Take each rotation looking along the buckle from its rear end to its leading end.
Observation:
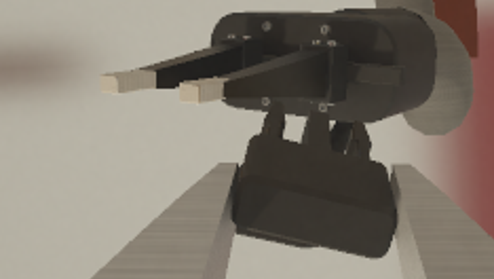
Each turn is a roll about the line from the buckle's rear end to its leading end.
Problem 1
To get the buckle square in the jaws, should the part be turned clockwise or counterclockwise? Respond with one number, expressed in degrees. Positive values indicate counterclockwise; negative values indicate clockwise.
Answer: +14

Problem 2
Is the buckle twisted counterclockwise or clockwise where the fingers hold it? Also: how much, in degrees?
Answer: clockwise, 14°
